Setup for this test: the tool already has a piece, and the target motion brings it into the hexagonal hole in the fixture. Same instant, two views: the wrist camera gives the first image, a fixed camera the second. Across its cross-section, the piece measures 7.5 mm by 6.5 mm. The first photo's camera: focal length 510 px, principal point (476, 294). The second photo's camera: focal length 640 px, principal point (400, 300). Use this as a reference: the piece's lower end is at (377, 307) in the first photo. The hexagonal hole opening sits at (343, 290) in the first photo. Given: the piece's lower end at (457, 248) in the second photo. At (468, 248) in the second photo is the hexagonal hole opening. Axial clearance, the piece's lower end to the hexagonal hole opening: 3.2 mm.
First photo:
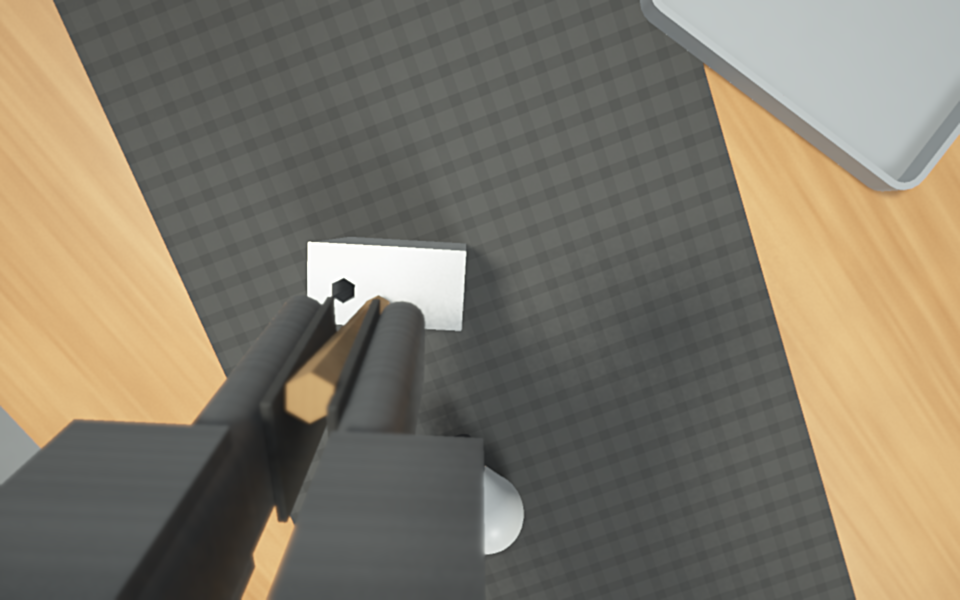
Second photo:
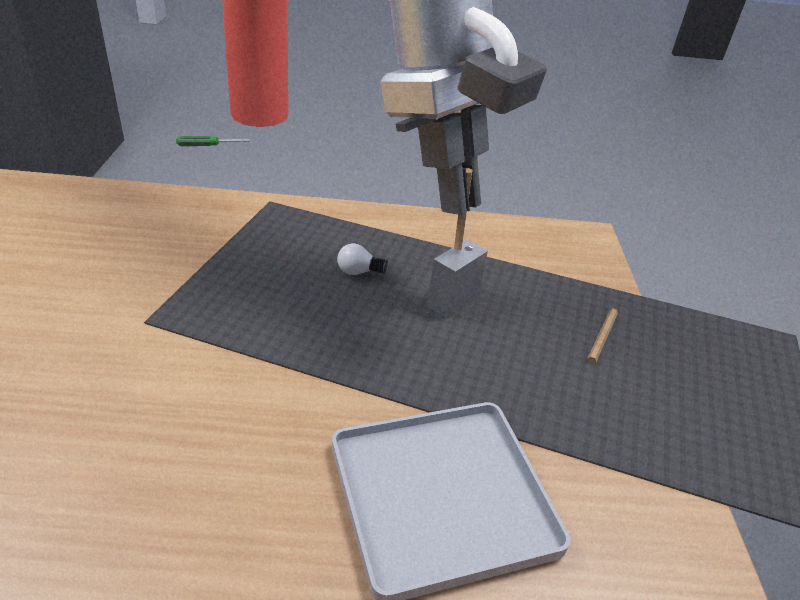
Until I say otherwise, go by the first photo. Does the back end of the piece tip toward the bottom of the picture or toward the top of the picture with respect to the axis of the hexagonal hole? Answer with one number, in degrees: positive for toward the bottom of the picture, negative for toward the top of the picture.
0.4
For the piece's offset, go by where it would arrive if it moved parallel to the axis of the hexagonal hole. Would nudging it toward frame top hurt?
No
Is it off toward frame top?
No
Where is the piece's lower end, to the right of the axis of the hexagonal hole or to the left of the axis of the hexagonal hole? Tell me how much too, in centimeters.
1.1 cm right
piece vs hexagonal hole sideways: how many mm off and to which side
11 mm, right
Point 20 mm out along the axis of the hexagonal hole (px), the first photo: (324, 301)
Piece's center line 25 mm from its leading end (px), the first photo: (364, 325)
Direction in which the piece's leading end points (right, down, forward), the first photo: [-0.06, -0.15, 0.99]
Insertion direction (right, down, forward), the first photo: [-0.02, -0.14, 0.99]
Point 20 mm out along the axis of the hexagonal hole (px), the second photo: (472, 228)
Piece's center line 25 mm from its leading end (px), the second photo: (461, 223)
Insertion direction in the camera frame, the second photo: [-0.08, 0.78, 0.62]
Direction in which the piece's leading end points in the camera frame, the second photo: [-0.05, 0.76, 0.65]
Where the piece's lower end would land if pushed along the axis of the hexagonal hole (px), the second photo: (457, 251)
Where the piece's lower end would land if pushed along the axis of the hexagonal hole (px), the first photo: (379, 305)
